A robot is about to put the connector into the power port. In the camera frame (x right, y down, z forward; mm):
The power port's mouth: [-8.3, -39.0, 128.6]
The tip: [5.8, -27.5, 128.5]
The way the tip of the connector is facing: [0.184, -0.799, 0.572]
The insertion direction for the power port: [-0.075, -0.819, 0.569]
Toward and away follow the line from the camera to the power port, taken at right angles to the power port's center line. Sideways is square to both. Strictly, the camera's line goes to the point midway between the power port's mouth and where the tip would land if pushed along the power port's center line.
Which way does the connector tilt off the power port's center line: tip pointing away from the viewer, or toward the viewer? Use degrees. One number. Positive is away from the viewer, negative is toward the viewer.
1.9
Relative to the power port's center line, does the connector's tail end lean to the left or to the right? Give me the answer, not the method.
Left
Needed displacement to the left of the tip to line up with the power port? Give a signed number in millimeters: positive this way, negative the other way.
12.9
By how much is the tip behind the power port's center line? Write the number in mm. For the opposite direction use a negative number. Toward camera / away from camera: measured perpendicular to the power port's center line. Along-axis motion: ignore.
7.3
